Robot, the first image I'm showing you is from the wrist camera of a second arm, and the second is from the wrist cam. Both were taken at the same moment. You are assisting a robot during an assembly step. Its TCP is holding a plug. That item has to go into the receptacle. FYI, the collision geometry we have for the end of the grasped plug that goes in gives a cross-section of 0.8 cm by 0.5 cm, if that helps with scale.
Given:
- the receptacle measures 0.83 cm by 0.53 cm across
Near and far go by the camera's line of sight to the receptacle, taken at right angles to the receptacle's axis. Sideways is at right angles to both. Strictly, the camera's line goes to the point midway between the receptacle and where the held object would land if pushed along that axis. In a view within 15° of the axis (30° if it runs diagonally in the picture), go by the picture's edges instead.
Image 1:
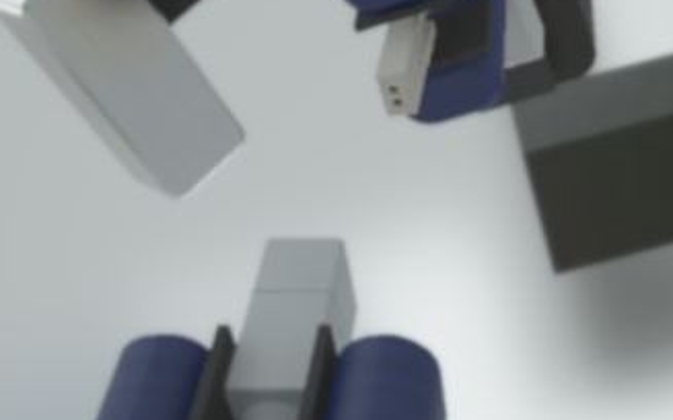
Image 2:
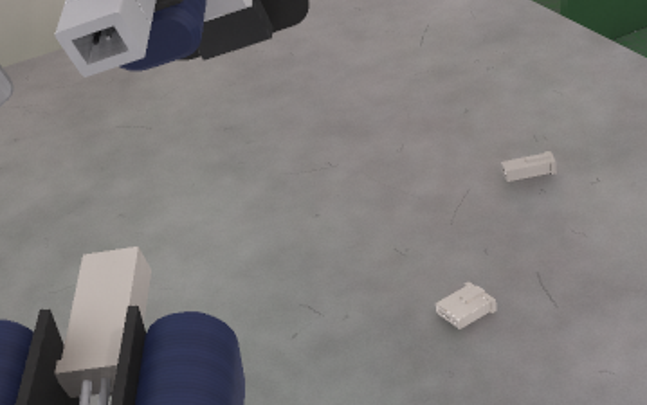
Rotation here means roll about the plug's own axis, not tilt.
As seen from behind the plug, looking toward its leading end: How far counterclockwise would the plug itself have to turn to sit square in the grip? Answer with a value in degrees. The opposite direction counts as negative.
-10
